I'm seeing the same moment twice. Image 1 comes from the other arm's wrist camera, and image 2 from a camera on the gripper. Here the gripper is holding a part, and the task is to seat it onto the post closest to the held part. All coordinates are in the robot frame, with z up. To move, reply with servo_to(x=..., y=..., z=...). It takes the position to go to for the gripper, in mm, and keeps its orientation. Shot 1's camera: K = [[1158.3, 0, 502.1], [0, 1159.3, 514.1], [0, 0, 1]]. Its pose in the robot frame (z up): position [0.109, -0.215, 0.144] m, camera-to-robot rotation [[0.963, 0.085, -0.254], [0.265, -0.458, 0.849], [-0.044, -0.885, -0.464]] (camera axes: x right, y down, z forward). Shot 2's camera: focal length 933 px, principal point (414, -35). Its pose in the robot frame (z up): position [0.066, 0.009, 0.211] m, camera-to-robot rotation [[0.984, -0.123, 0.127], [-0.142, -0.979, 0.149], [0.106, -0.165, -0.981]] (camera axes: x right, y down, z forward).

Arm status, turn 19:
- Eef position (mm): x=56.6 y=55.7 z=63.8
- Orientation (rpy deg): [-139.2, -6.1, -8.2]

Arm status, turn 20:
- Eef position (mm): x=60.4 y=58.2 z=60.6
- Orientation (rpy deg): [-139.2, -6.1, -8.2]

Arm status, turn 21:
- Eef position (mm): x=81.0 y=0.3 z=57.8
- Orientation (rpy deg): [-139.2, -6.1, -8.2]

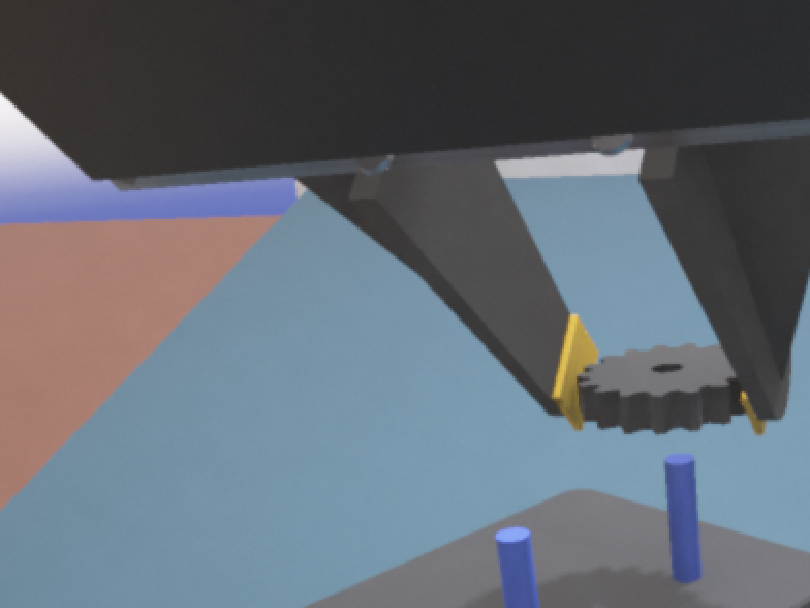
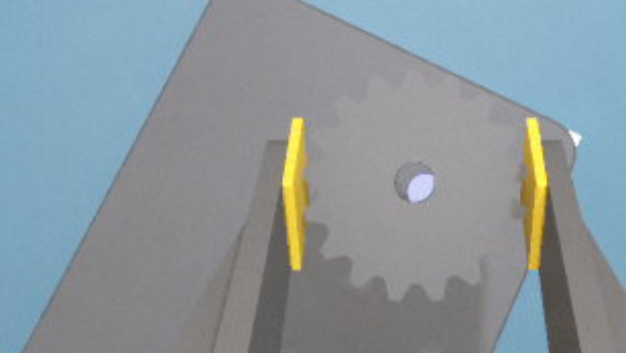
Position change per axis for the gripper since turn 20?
x=20.6 y=-57.9 z=-2.8
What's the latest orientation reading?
[-139.2, -6.1, -8.2]
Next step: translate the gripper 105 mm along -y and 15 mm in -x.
servo_to(x=66.0, y=-104.7, z=57.8)
